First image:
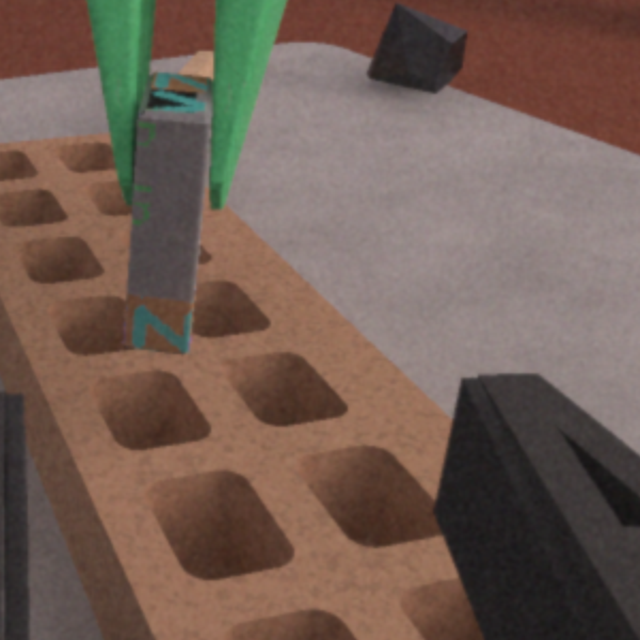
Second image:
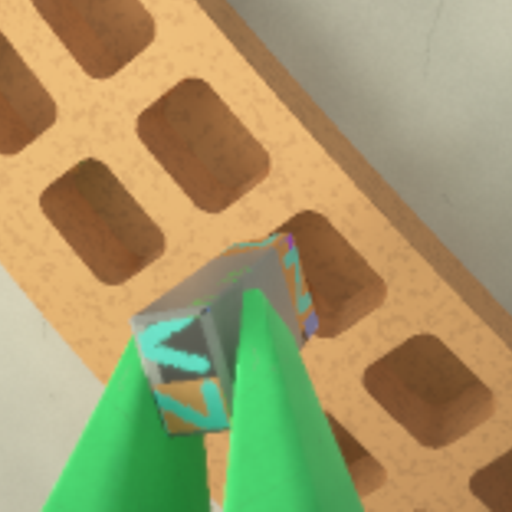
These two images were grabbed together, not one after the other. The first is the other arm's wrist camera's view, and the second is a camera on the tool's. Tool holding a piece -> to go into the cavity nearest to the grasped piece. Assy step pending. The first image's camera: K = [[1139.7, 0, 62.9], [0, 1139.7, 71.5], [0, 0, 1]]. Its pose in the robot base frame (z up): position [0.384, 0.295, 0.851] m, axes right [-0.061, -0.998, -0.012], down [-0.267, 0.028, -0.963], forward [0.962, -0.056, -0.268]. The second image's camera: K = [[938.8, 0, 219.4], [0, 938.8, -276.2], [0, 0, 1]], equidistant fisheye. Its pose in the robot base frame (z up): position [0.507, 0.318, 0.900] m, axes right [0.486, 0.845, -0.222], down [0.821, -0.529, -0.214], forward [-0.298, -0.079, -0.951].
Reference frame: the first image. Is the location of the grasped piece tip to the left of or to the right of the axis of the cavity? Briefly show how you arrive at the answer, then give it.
Tip at x=159, y=324, cavity at x=148, y=407
Gap along the axis ≈ 18.6 mm
Pushed straight in, it lands at x=158, y=430
Its miss has a component of 10.7 px right
Scale that way ≈ 6.19 px/mm
Offset = 10.7 / 6.19 = 1.7 mm
So: Right
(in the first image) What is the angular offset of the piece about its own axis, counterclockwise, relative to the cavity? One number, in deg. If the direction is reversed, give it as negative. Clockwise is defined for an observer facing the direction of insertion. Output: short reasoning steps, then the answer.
Across its tip, its midline runs from x=133, y=321 to x=186, y=328
Matched to the cavity, that would run from x=134, y=327 to x=184, y=321
So it's rolled about 24° clockwise
So: -24
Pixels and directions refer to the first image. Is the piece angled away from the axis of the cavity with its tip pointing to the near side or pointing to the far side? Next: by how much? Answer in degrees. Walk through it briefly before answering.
Tip at x=159, y=324
30 mm back along its center line: x=173, y=150
If it were straight, that would be at x=161, y=141
The difference has a component of 7.2 px to the near side
At about 2.26 px/mm, that's 7.2 / 2.26 = 3.2 mm
Its back end leans asin(3.2 / 30) = 6° that way, so its tip points to the far side
So: 6° to the far side
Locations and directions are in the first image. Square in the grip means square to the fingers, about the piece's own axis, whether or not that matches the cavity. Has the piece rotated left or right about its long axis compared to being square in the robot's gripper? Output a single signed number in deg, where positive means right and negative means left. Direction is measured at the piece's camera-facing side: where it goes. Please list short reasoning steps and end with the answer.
Across its tip, its midline runs from x=133, y=321 to x=186, y=328
Square in the fingers, that would run from x=133, y=321 to x=186, y=328
So it's rolled about 0°
So: 0
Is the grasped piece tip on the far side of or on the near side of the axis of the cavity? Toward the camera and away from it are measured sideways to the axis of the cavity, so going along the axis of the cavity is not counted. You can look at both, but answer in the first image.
Near side
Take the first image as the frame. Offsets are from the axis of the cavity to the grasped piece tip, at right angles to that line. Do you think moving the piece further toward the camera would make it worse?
Yes
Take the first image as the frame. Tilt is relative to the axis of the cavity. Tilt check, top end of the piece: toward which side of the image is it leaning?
Right
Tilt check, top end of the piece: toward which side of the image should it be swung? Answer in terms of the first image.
Left
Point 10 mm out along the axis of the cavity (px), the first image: x=148, y=353
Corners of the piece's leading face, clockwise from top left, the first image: x=138, y=296, x=188, y=303, x=183, y=355, x=128, y=348
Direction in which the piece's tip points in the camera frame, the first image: [-0.04, 0.93, 0.37]
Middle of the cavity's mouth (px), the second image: x=317, y=276
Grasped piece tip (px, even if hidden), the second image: x=275, y=285
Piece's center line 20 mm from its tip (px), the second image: x=235, y=326
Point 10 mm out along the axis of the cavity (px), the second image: x=309, y=297
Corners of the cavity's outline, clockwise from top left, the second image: x=239, y=255, x=311, y=201, x=397, y=294, x=323, y=346
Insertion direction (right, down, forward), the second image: [0.22, 0.21, 0.95]
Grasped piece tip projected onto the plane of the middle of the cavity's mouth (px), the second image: x=294, y=246
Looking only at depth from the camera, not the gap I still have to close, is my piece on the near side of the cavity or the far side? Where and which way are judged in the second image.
It's on the near side.
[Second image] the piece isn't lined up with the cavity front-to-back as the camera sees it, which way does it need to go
back, away from the camera
